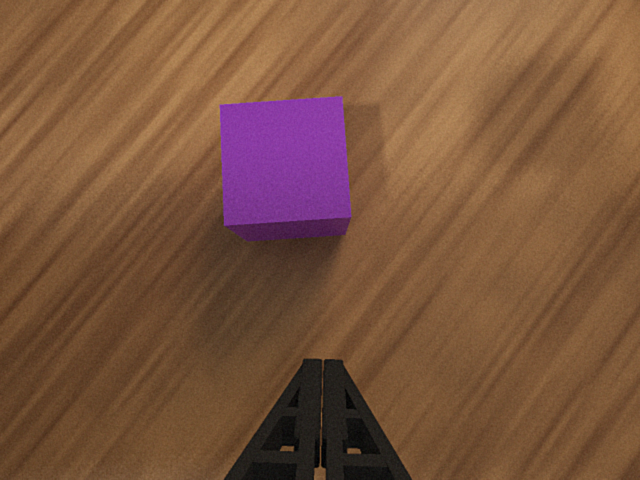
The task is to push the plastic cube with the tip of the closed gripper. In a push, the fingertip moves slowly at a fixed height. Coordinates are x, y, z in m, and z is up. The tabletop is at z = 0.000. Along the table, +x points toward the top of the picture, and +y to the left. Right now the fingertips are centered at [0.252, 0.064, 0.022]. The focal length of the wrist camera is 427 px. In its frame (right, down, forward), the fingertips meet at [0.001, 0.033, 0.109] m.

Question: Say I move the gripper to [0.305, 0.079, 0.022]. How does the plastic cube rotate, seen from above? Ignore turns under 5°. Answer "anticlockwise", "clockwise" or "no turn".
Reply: clockwise
